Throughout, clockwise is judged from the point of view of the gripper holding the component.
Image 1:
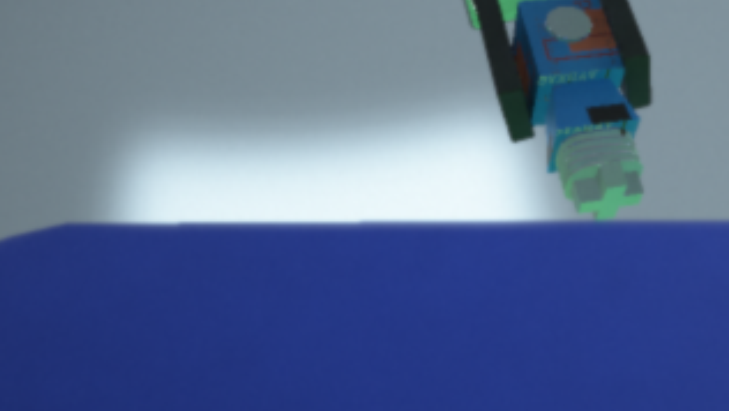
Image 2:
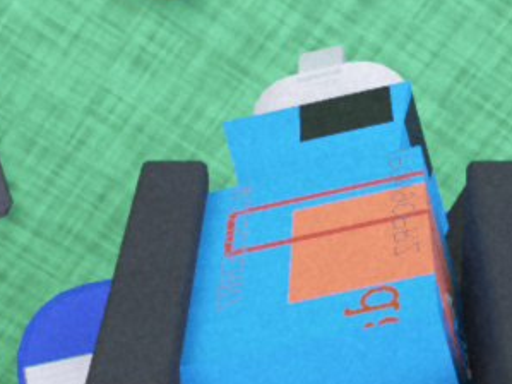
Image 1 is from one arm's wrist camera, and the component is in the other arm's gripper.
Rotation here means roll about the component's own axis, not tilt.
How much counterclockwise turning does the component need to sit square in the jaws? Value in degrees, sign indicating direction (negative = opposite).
-14
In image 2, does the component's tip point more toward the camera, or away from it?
away
